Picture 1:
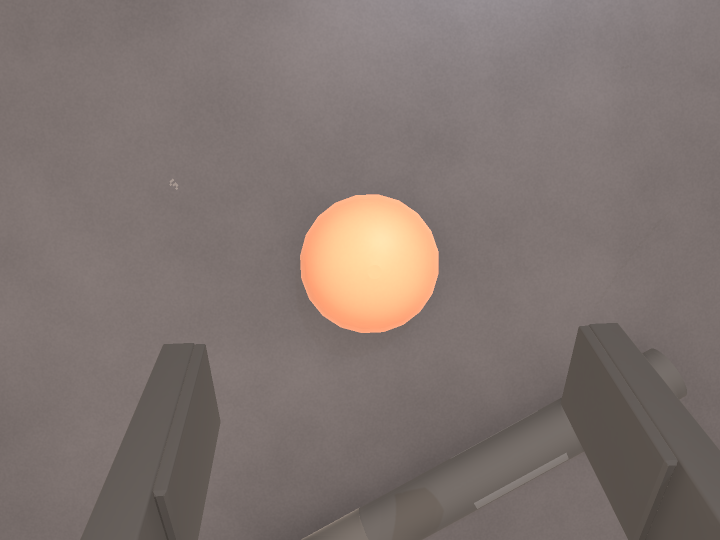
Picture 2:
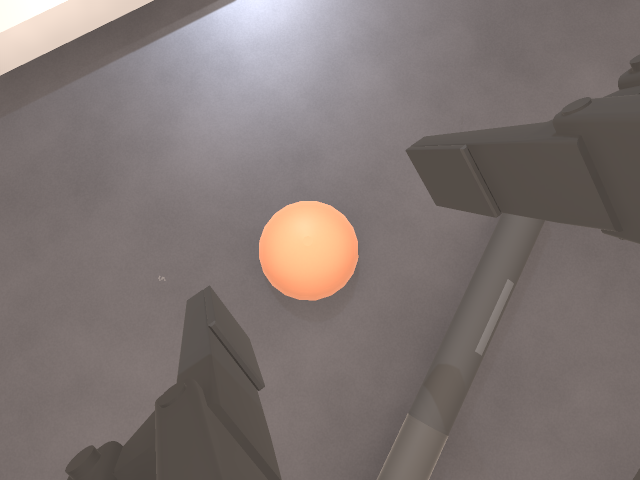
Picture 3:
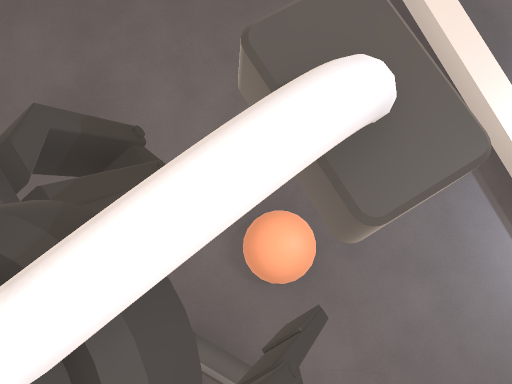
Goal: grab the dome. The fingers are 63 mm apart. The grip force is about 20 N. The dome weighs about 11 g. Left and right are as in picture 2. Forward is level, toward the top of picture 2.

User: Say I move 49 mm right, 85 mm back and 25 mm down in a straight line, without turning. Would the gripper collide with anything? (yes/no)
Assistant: no
